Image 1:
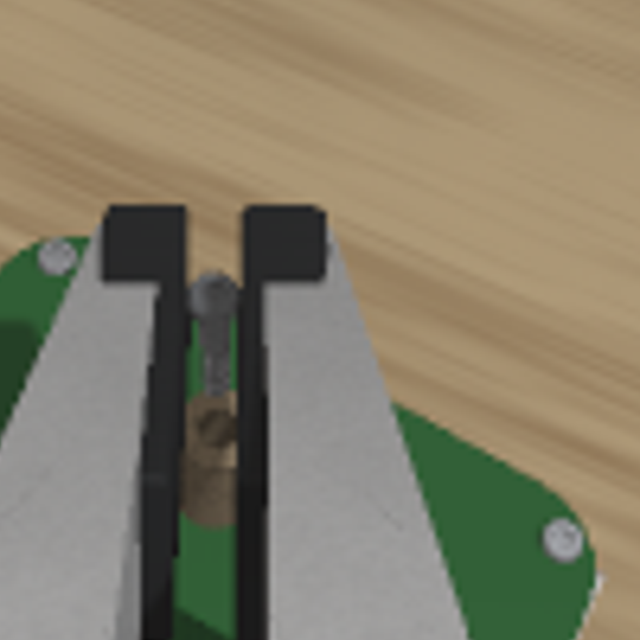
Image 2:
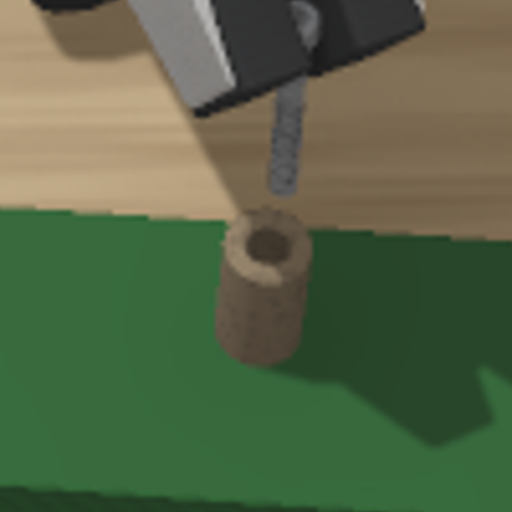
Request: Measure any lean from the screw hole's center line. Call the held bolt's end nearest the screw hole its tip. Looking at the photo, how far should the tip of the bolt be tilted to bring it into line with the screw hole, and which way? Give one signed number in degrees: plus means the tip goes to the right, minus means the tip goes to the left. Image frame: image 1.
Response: -2°

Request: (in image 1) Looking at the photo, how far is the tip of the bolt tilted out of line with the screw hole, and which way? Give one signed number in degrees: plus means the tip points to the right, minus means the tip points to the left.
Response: 2°

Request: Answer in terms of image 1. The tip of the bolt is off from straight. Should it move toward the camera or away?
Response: toward

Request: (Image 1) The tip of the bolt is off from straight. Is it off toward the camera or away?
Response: away

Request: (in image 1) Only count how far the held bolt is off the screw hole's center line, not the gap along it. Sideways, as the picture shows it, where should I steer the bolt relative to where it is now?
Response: Further right

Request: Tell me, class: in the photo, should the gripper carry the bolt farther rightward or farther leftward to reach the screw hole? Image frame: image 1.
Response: It should carry it farther rightward.

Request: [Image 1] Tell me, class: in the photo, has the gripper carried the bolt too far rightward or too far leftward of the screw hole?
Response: It has carried it too far leftward.
